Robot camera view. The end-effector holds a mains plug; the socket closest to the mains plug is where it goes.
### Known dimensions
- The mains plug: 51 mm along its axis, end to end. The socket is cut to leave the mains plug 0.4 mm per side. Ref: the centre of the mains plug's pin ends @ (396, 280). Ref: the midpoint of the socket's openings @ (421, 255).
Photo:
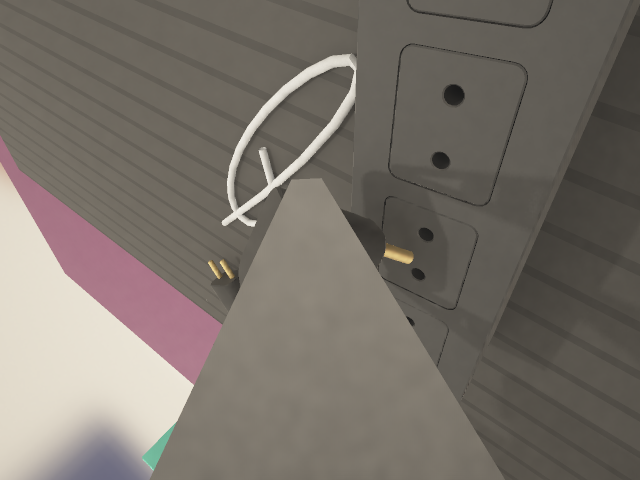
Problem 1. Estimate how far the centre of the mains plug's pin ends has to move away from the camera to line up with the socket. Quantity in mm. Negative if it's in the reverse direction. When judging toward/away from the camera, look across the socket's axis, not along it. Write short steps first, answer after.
Leading end at (396, 280), socket at (421, 255)
Gap along the axis ≈ 9.3 mm
Pushed straight in, it lands at (409, 265)
Its miss has a component of 14.7 px farther from the camera
Scale that way ≈ 1.95 px/mm
Offset = 14.7 / 1.95 = 7.5 mm
So: -7.5

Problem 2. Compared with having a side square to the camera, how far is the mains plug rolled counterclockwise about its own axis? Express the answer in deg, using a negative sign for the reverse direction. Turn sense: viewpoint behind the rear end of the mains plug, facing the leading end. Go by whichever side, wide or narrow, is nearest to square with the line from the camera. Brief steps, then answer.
Across its leading end, its midline runs from (381, 307) to (413, 252)
Square to the camera, that would run from (387, 313) to (405, 248)
So it's rolled about 24° clockwise
So: -24

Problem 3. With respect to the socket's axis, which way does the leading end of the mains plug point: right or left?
right

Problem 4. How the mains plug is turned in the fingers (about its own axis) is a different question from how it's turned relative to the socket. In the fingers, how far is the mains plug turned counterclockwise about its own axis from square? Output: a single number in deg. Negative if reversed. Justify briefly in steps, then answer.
Across its leading end, its midline runs from (381, 307) to (413, 252)
Square in the fingers, that would run from (379, 303) to (416, 256)
So it's rolled about 11° counterclockwise
So: +11

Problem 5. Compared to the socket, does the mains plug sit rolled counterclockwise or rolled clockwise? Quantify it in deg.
2° counterclockwise

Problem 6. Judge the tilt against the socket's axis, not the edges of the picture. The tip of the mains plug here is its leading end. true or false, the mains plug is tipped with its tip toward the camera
false

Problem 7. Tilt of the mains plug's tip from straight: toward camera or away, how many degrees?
Away, 24°
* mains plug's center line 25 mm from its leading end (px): (335, 262)
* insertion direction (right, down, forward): [0.59, -0.55, 0.59]
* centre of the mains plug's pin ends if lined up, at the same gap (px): (408, 271)
